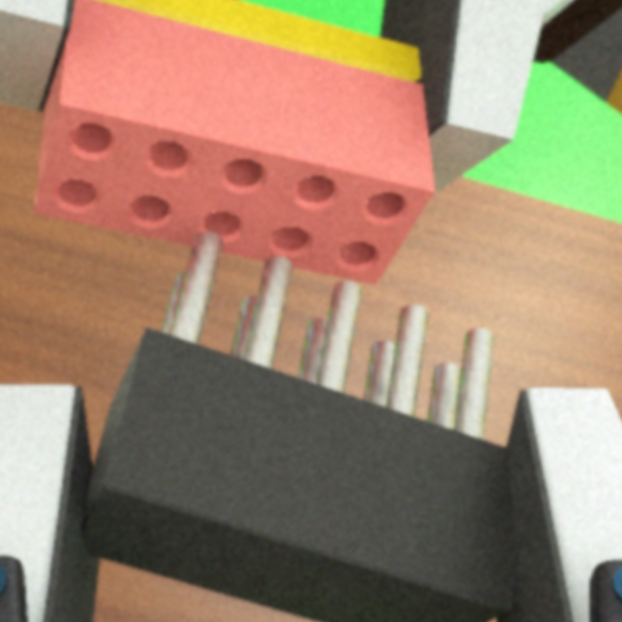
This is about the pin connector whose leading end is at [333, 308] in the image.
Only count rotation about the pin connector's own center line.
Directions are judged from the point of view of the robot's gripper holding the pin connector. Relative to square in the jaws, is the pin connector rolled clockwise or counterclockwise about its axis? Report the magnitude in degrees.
clockwise, 18°
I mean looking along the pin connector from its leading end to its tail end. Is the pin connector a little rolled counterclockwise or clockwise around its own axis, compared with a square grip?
counterclockwise
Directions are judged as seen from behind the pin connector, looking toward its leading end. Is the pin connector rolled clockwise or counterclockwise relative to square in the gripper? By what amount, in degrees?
clockwise, 18°
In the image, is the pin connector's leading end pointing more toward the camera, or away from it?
away
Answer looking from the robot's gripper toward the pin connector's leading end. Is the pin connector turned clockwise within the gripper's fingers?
yes
